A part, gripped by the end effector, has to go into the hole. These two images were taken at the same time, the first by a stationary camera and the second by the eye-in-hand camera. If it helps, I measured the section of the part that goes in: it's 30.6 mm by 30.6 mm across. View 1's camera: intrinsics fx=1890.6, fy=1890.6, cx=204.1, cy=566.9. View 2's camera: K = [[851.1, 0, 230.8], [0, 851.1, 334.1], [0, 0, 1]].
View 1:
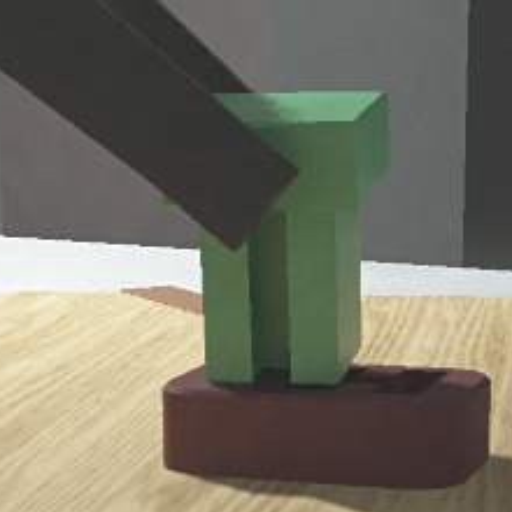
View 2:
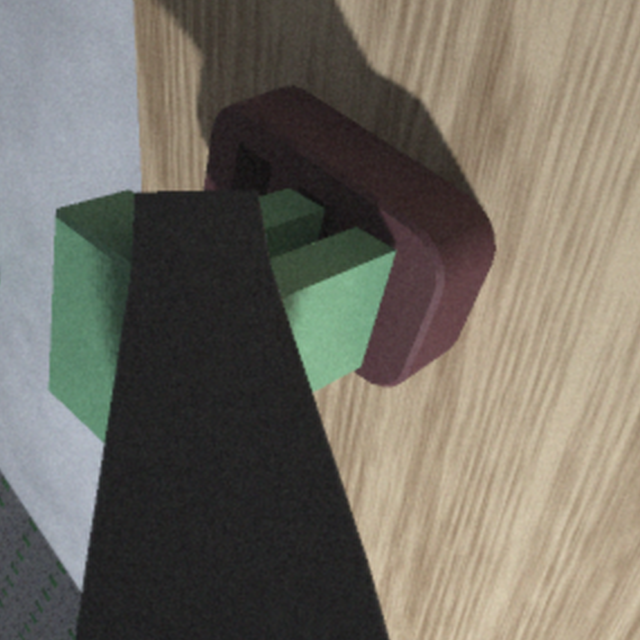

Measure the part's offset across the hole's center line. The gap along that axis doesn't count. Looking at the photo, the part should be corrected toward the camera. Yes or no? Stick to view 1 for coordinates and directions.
Yes

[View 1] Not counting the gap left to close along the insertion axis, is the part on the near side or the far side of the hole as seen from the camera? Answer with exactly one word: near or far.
far

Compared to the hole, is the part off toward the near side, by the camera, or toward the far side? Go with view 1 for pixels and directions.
Toward the far side, 5.1 mm.

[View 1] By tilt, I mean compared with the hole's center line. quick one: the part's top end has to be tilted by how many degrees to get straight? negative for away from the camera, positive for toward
-7°

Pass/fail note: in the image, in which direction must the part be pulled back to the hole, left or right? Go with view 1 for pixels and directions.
Right

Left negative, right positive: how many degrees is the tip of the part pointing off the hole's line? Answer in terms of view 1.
2°

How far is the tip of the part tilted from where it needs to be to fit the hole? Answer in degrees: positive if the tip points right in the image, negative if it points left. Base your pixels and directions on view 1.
+2°
